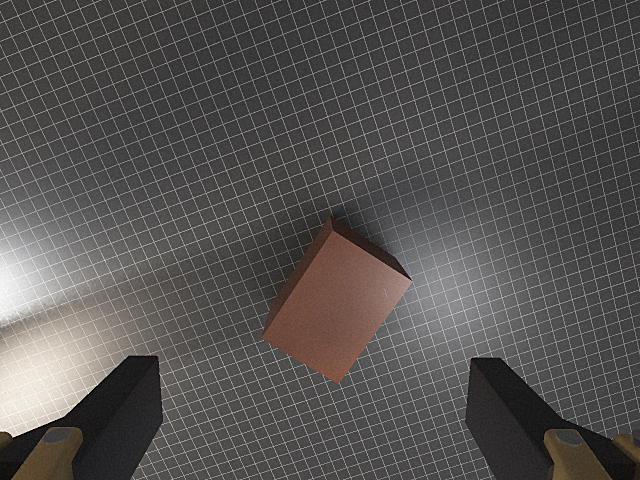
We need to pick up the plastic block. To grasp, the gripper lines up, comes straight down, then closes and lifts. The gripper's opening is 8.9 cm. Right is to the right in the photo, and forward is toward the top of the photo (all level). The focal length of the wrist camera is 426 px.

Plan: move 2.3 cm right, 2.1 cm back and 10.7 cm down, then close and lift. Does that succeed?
No.

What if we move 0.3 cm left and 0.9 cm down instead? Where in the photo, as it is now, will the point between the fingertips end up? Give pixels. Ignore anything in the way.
(304, 373)

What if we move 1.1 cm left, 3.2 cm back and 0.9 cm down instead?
(282, 463)

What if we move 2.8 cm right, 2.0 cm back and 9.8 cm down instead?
(369, 321)

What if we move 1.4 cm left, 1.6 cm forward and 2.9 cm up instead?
(250, 398)

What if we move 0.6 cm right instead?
(334, 390)

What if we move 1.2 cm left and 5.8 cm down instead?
(287, 314)
